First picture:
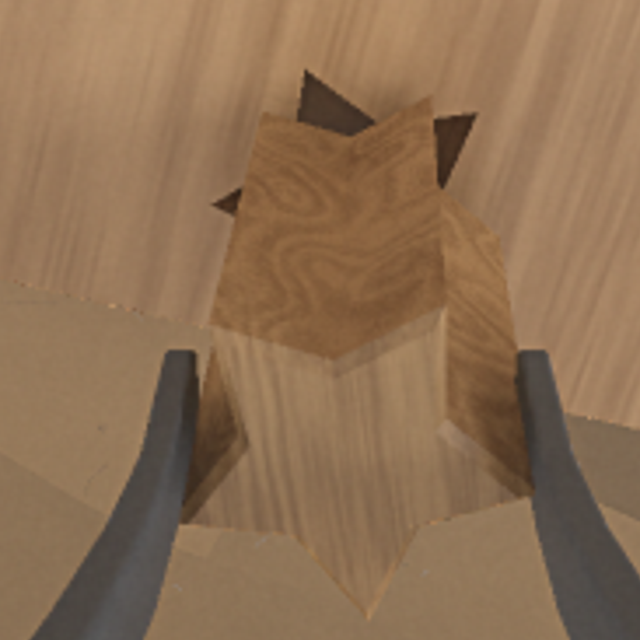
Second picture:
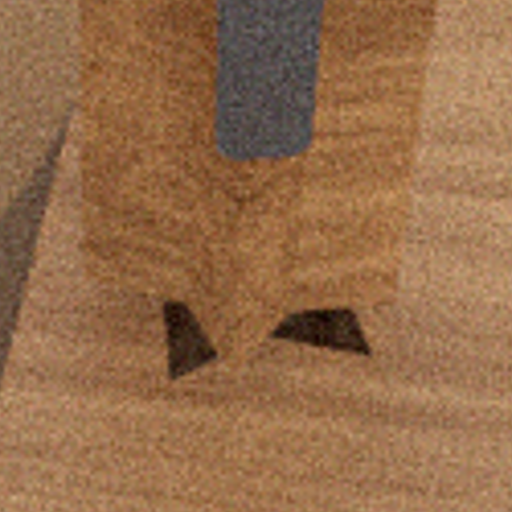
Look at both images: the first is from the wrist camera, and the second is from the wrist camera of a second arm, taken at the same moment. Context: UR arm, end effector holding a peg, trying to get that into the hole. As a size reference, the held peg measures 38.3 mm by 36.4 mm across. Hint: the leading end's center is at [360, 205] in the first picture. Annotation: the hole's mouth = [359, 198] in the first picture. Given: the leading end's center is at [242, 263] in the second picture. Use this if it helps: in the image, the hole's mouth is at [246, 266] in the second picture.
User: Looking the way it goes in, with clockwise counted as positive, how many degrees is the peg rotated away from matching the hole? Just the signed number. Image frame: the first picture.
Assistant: -22
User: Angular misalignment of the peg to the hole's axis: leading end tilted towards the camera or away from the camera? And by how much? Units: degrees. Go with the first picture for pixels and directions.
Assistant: away, 1°
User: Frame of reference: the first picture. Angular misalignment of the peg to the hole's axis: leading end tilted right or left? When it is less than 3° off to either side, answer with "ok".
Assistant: ok
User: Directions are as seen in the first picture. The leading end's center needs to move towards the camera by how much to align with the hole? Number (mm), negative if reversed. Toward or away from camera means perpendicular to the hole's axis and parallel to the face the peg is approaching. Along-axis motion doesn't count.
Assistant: 0.6
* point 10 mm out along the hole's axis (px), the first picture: [359, 235]
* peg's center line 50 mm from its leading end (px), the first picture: [347, 442]
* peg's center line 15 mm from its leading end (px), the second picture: [247, 171]
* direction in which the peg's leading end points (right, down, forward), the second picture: [-0.07, 0.64, 0.77]
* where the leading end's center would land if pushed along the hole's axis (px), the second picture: [241, 267]
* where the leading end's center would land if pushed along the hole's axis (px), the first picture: [360, 202]
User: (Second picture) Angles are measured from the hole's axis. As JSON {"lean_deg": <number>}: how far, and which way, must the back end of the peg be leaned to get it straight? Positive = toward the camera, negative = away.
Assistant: {"lean_deg": 2}
